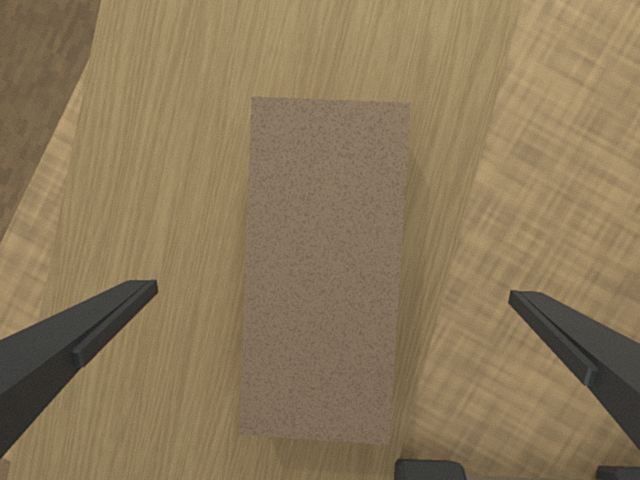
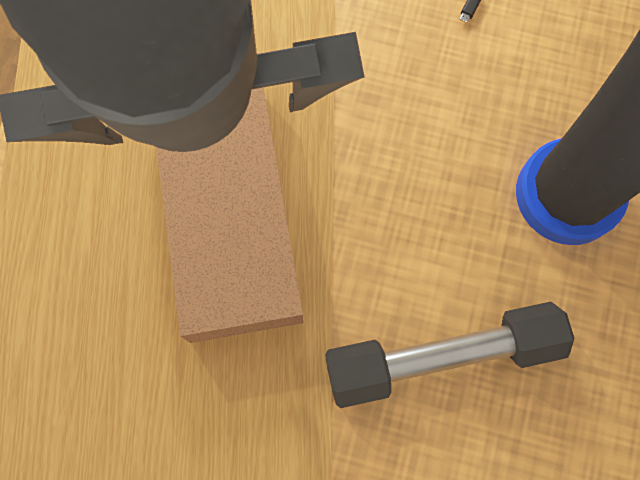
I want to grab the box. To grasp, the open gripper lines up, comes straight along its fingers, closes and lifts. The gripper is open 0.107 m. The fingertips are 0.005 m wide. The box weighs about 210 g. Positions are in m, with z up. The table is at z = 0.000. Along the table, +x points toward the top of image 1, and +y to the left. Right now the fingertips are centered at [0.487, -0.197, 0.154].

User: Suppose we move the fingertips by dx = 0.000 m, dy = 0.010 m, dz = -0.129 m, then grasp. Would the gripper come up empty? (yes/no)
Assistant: no

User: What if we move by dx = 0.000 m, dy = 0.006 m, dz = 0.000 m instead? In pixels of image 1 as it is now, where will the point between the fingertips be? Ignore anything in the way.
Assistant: [312, 290]

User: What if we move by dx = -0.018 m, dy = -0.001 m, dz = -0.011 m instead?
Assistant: [334, 337]

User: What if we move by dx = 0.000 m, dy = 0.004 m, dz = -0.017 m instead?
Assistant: [319, 281]

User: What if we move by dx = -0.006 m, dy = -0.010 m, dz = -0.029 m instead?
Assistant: [357, 292]

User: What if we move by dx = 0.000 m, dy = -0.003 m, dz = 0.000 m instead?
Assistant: [340, 291]

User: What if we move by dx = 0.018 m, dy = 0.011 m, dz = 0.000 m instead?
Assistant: [293, 231]

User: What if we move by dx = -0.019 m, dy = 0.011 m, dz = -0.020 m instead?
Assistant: [300, 332]

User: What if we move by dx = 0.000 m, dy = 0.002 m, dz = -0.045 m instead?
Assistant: [325, 269]
